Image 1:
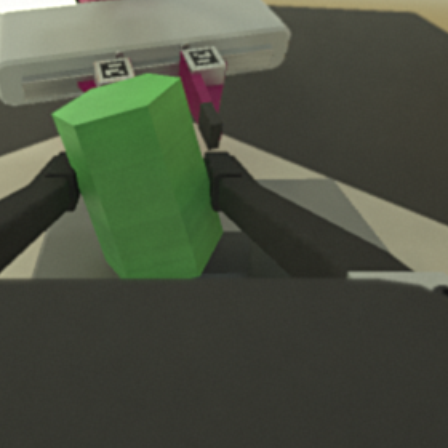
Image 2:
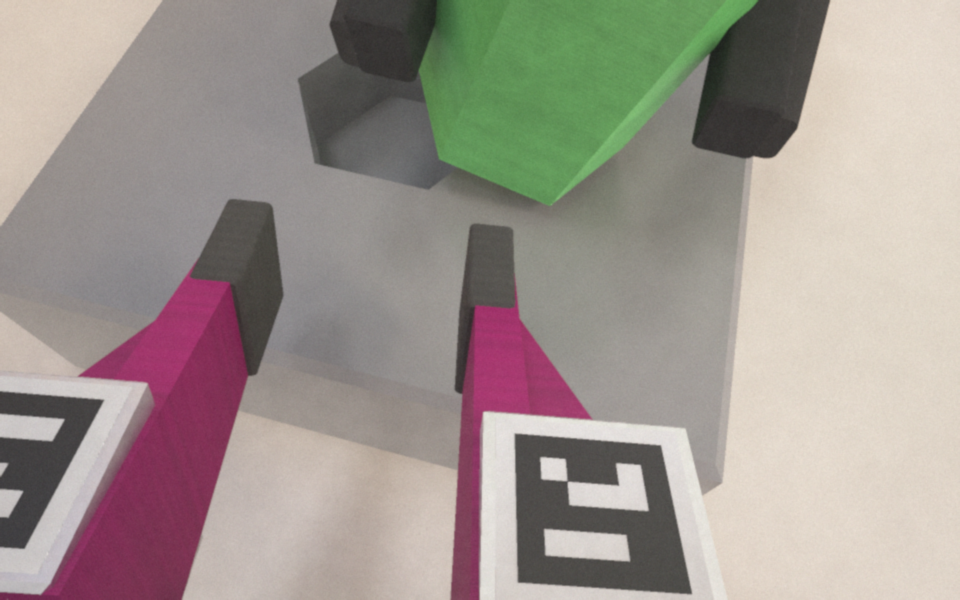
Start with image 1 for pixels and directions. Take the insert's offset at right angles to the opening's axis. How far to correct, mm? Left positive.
-23.1 mm
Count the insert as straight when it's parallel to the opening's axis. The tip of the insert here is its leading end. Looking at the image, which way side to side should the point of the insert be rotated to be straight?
Left
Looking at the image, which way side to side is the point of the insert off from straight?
Right
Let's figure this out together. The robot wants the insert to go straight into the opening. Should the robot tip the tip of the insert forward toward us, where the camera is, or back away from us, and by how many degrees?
Back away from us, 1.8 degrees.
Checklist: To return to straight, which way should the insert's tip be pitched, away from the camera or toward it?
The tip should be pitched 1.8° away from the camera.
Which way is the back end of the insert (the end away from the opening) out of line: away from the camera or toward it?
Away from the camera
